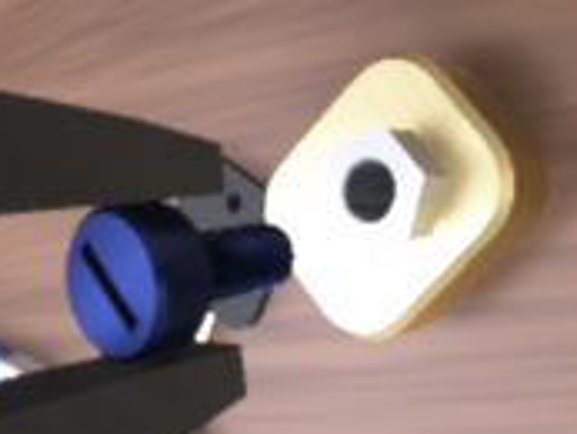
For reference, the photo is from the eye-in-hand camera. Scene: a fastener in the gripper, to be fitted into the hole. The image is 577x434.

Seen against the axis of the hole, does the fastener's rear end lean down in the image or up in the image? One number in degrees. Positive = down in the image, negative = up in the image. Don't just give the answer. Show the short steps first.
Tip at [271, 253]
20 mm back along its center line: [157, 276]
If it were straight, that would be at [155, 266]
The difference has a component of 9.7 px down in the image
At about 10.01 px/mm, that's 9.7 / 10.01 = 1.0 mm
Its rear end leans asin(1.0 / 20) = 3° that way, so its tip points up in the image
Answer: 3
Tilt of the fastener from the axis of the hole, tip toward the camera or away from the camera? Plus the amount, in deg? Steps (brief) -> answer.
Tip at [271, 253]
20 mm back along its center line: [157, 276]
If it were straight, that would be at [155, 266]
The difference has a component of 1.1 px toward the camera
At about 6.52 px/mm, that's 1.1 / 6.52 = 0.2 mm
Its rear end leans asin(0.2 / 20) = 1° that way, so its tip points away from the camera
Answer: away, 1°
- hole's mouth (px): [367, 191]
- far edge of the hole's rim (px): [343, 192]
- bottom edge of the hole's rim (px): [369, 221]
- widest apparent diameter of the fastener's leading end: 64 px
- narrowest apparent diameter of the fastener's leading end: 48 px
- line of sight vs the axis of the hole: 32°
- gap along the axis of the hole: 22.3 mm
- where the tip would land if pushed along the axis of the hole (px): [367, 243]
